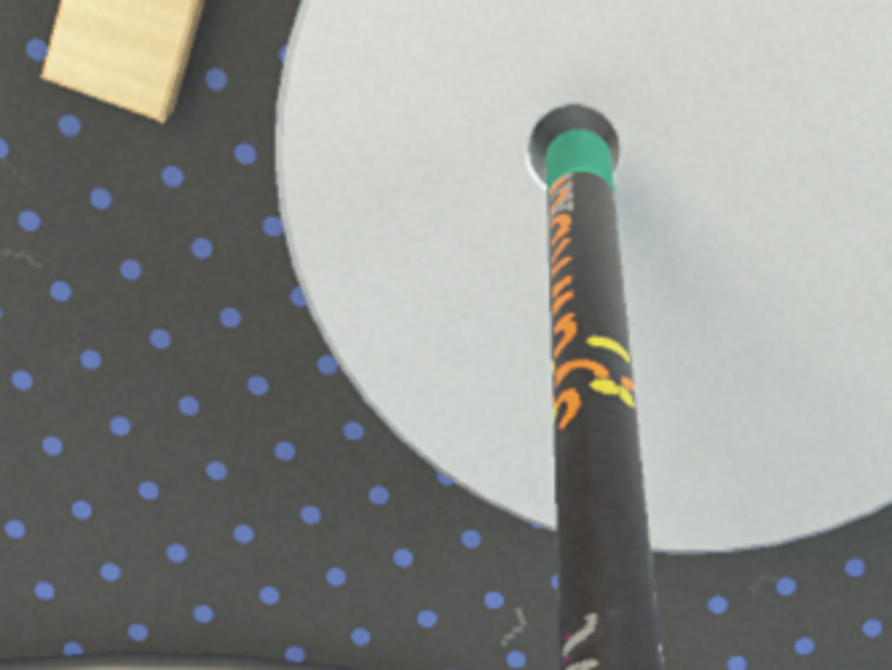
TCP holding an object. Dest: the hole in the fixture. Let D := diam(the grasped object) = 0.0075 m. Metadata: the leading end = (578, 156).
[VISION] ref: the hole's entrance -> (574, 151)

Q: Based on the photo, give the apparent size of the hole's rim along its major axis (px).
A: 92 px
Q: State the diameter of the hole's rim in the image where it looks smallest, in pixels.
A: 90 px
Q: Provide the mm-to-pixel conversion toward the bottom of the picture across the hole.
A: 8.1
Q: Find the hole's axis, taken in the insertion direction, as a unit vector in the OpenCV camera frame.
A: [0.00, -0.38, 0.92]
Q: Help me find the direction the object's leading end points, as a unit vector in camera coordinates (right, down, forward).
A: [-0.05, -0.54, 0.84]
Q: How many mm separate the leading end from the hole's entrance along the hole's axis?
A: Can't tell exactly from nearly end-on: about 3 to 27 mm. A look from the side would settle it.
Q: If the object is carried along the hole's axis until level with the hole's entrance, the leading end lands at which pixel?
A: (580, 132)
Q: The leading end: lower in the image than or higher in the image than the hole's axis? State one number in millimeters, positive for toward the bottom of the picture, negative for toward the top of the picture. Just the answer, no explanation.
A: -2.3
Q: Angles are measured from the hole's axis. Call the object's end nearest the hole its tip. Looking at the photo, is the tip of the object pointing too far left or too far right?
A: It's pointing too far left.
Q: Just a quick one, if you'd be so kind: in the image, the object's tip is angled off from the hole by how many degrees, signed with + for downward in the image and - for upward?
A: -10°
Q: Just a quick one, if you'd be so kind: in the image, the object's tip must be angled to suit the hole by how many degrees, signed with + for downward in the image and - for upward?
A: +10°
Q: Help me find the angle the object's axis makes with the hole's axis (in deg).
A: 11°
